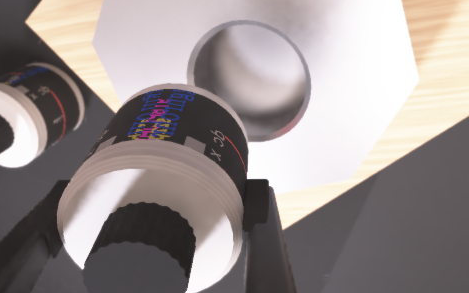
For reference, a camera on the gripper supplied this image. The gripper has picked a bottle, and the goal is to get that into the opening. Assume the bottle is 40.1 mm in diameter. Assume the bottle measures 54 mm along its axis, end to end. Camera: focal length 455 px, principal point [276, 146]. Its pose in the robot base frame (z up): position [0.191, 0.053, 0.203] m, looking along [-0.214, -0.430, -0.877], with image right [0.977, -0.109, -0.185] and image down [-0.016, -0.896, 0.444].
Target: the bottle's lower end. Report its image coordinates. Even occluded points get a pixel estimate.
[181, 144]

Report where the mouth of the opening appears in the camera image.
[247, 85]

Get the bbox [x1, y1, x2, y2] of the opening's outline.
[192, 25, 305, 137]

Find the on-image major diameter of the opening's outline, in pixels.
118 px

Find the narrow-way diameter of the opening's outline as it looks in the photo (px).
107 px

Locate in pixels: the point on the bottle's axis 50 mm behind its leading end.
[140, 266]

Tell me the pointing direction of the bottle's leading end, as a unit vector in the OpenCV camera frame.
[-0.02, -0.49, 0.87]

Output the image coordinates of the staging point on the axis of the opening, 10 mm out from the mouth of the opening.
[240, 94]

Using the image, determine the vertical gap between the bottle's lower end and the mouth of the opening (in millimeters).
38 mm

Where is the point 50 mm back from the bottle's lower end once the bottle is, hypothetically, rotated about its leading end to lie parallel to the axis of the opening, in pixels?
[88, 255]

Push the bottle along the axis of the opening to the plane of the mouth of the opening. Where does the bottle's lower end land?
[219, 98]

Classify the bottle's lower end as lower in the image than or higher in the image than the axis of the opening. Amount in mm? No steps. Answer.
lower, 6 mm

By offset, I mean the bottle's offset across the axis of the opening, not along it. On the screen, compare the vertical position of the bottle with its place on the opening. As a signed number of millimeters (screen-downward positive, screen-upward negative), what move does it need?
-6 mm

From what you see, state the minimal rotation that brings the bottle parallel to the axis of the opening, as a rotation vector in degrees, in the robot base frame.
[-4, -11, 0]

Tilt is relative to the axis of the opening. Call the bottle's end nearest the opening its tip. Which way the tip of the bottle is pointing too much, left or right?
It points too much to the left.

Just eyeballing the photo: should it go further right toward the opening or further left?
It should go further right.

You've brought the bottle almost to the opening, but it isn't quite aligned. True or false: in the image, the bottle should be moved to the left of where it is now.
False

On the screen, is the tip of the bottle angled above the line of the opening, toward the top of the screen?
Yes

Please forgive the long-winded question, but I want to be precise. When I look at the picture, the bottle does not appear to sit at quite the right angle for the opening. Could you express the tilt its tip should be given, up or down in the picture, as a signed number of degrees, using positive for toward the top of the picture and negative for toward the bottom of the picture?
-3°

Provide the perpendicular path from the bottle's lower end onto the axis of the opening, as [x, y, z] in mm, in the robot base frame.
[11.4, 4.6, 0.0]

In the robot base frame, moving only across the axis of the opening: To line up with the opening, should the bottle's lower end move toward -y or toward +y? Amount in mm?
+y, 5 mm
